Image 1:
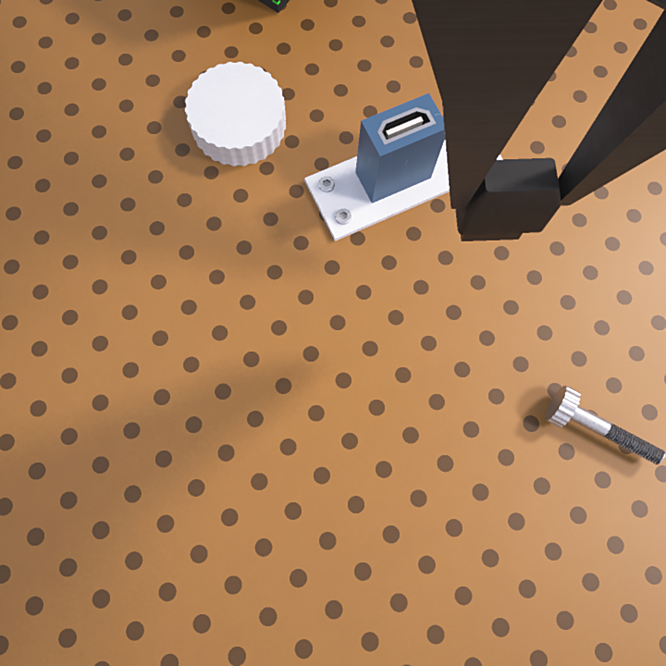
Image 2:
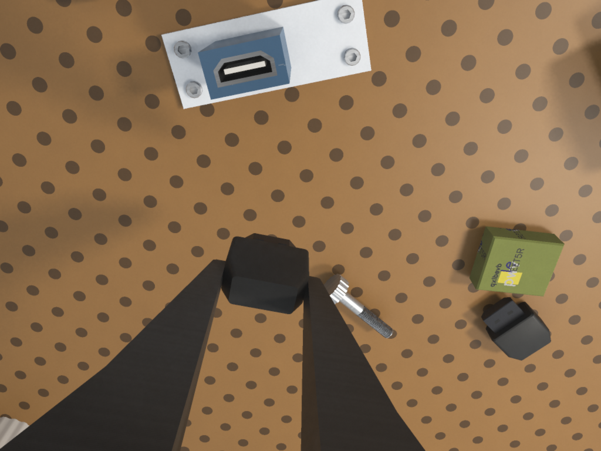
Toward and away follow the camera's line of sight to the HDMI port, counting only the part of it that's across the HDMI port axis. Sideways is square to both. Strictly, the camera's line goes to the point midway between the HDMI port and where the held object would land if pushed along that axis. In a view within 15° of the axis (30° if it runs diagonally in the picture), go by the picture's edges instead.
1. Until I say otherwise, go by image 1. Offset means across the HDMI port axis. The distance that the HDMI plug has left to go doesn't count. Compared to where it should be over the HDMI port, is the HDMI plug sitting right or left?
right
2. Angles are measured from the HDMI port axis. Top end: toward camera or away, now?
away
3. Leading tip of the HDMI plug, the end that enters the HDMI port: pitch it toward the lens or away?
Away
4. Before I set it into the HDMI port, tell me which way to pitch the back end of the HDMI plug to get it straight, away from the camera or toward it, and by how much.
Toward the camera by 2°
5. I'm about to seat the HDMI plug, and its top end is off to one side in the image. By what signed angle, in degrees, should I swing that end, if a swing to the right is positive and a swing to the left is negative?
2°
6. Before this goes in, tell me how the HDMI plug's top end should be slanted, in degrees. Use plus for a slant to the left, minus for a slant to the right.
-2°
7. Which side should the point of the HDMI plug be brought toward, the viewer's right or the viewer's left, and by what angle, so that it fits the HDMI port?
The viewer's left, 2°
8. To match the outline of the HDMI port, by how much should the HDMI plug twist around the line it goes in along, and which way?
Anticlockwise, 23°.
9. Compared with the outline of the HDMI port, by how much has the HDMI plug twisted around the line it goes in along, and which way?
Clockwise, 23°.
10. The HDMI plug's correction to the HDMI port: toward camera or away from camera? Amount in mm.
Away from camera, 32 mm.
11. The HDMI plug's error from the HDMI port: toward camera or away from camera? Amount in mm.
Toward camera, 32 mm.
